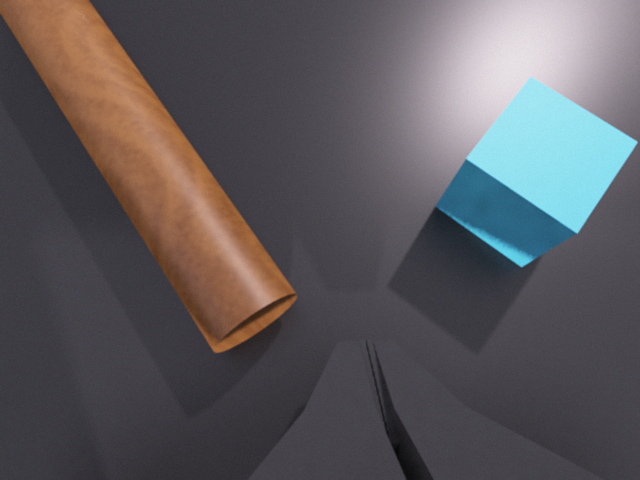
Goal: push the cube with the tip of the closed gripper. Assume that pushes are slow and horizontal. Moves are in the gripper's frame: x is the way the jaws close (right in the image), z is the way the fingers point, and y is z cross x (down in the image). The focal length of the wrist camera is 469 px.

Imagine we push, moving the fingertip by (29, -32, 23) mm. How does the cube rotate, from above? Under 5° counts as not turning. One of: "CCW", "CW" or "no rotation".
CW

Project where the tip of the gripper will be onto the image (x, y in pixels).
(486, 167)
